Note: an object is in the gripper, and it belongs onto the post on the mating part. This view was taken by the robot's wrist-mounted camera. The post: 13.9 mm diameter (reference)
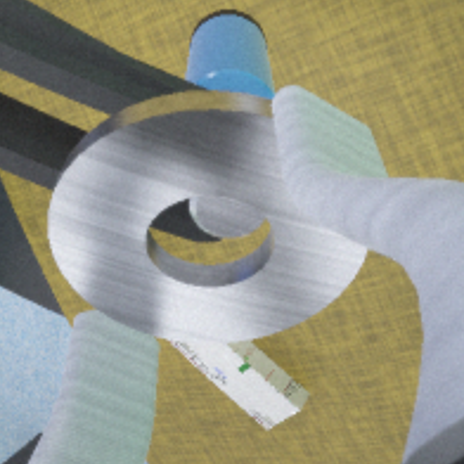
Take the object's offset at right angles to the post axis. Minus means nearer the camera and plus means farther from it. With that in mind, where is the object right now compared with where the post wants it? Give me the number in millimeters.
-1.3 mm
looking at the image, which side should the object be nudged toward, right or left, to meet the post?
right
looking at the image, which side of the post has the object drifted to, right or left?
left
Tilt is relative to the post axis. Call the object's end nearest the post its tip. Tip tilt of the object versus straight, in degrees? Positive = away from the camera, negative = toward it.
-7°
